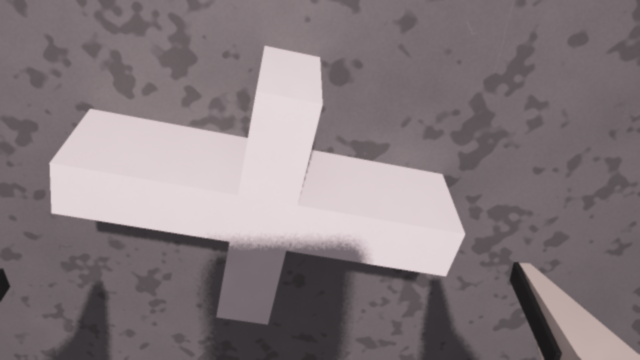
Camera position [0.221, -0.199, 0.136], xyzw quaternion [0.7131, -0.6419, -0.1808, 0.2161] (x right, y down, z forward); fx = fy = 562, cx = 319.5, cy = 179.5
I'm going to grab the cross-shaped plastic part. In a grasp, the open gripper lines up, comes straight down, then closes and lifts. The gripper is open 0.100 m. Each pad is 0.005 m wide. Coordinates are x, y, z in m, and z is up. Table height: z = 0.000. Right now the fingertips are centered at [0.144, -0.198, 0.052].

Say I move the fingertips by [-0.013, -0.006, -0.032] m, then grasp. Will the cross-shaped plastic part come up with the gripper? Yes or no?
Yes
